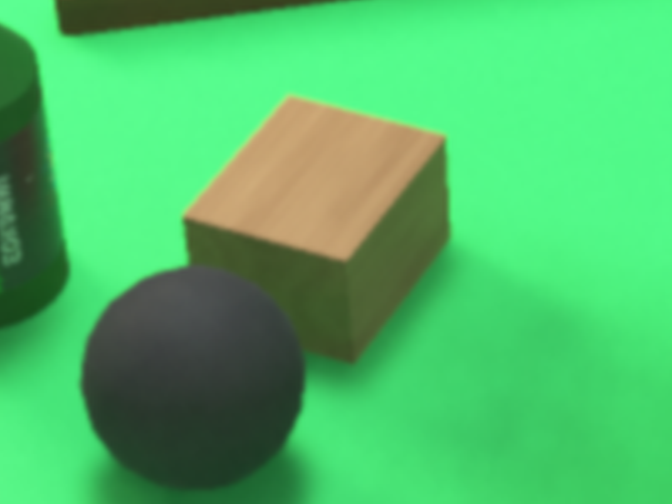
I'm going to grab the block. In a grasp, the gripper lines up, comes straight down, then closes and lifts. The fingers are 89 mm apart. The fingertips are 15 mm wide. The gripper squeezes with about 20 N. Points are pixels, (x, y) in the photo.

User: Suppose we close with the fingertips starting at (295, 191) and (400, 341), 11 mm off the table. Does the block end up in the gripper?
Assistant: No.
